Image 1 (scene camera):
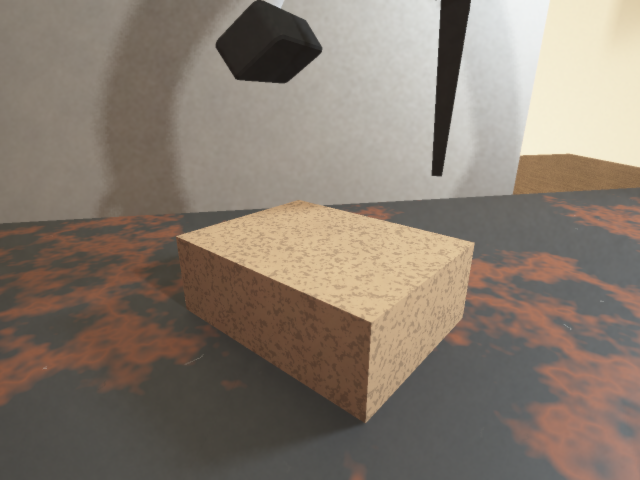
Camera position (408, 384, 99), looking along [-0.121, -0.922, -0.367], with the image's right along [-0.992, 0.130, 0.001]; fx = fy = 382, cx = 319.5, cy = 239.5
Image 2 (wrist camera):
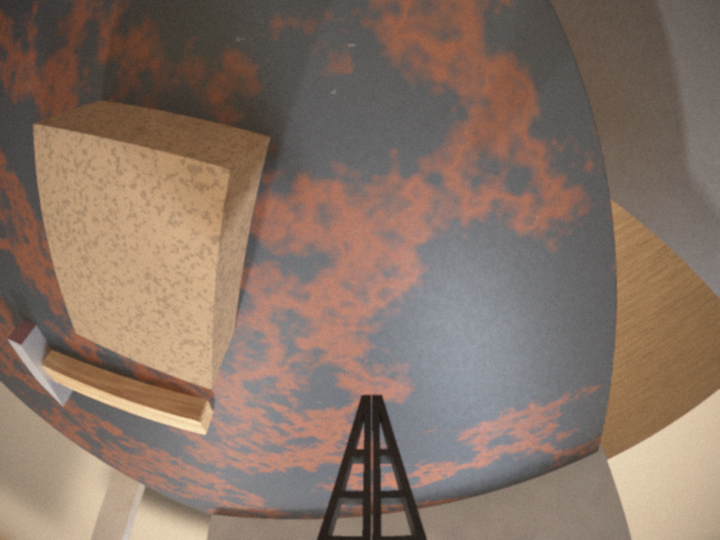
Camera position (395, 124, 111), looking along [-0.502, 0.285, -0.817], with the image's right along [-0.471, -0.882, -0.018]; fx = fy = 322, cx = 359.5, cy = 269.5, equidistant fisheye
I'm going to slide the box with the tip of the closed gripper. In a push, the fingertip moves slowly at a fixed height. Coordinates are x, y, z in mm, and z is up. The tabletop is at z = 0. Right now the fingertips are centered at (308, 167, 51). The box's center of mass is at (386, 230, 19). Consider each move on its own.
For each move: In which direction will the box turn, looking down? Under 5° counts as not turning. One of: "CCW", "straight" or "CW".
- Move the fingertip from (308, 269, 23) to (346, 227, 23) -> CCW
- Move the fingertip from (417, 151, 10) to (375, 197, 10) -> CW
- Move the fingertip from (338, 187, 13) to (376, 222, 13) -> straight
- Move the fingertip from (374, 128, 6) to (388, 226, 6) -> CCW
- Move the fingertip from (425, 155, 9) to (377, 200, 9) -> CW
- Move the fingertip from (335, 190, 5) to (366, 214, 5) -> straight
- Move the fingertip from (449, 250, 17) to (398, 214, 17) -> CW
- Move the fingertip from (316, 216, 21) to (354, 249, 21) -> CW
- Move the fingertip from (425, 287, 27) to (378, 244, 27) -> CCW
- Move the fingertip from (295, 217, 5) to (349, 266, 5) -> CW
